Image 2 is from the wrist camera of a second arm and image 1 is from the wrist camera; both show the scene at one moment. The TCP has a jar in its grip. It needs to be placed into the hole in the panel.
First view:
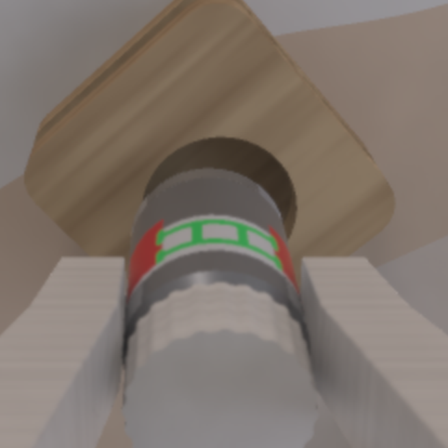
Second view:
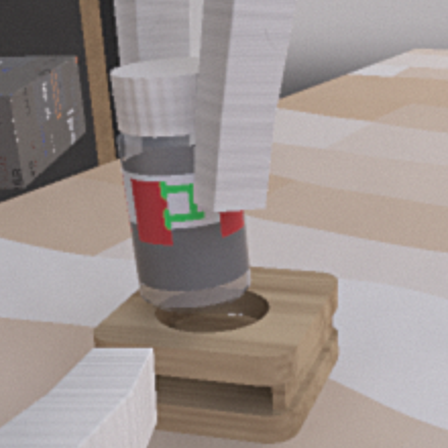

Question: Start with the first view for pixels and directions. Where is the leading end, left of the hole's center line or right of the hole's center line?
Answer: Left

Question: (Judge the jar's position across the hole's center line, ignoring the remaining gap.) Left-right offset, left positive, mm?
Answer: 2.8 mm

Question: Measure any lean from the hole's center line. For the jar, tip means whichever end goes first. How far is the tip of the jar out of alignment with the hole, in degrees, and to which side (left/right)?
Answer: 2 degrees, right

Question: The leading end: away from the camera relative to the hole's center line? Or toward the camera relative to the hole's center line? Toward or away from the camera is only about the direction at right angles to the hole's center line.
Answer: Away

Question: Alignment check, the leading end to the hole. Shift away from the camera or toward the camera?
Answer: Toward

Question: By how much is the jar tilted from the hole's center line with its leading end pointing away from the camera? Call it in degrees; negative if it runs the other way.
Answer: -2
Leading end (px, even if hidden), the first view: (207, 234)
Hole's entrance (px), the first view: (219, 211)
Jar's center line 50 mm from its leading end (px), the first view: (219, 401)
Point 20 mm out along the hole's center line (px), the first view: (227, 259)
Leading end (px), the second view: (196, 293)
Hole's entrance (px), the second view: (212, 308)
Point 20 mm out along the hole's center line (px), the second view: (206, 229)
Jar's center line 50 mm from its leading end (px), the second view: (170, 79)
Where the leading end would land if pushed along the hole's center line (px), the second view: (197, 308)
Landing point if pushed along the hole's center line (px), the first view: (205, 225)
